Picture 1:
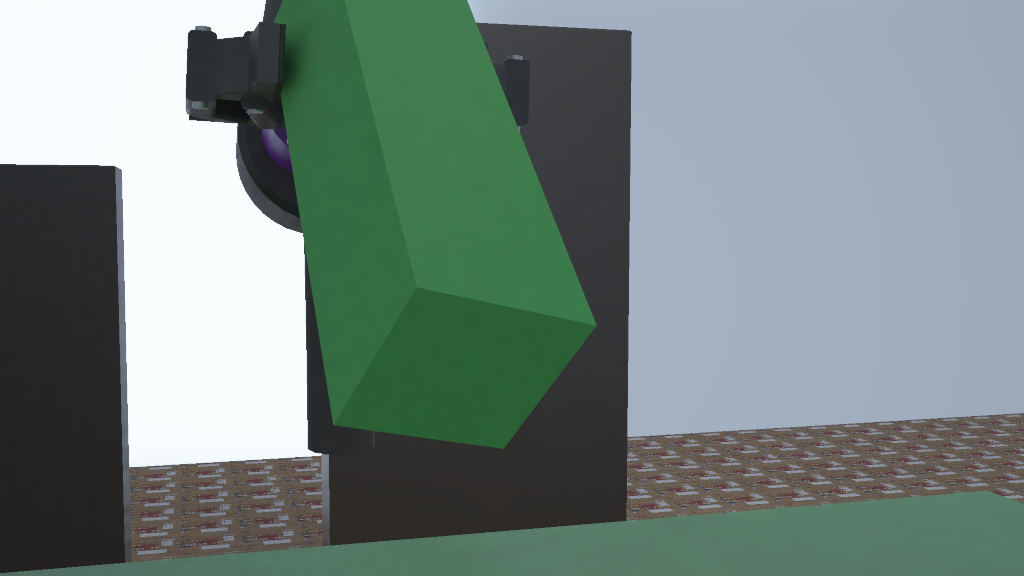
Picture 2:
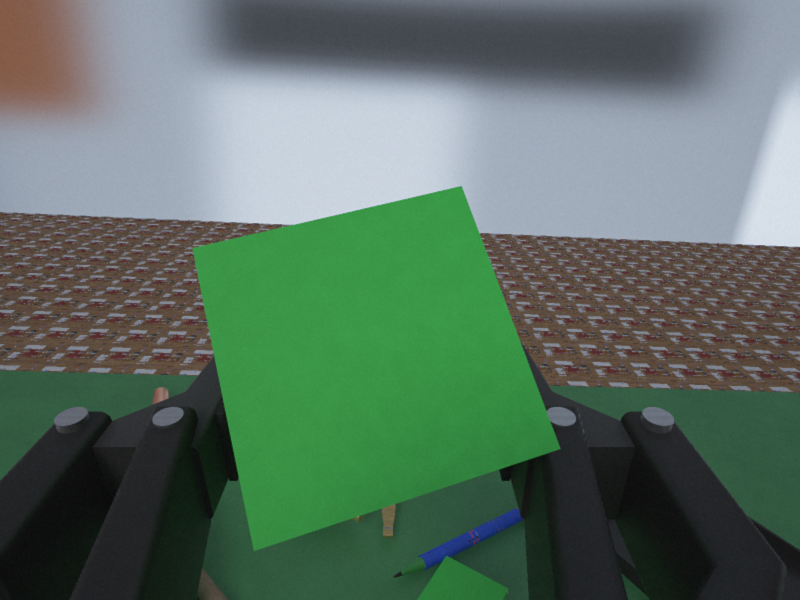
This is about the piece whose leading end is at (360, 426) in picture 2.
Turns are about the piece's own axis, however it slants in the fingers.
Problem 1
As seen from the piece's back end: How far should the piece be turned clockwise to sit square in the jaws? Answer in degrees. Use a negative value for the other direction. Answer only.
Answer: 16.9

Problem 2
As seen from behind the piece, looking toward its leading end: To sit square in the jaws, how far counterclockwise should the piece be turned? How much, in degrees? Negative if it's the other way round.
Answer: -16.9

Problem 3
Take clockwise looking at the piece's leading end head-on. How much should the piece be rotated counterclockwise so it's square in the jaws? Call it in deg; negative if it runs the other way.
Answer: 16.9

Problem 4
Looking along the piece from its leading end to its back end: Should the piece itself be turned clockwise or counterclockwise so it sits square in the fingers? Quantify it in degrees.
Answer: 16.9° counterclockwise
